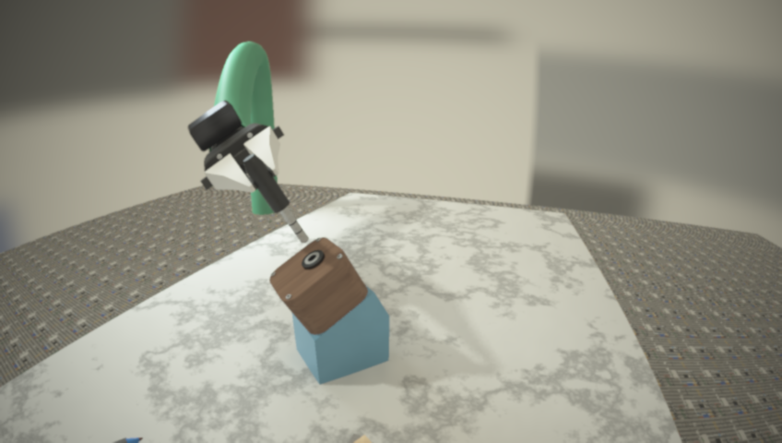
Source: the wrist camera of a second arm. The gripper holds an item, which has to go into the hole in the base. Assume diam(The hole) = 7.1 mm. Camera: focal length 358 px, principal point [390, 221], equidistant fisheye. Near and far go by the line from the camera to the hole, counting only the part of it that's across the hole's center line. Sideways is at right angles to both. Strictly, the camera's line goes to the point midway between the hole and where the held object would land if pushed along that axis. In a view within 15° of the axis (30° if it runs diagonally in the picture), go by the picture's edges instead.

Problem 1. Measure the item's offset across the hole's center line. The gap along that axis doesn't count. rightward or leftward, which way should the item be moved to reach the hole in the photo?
leftward
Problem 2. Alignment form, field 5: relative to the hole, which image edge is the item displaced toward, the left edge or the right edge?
Right edge
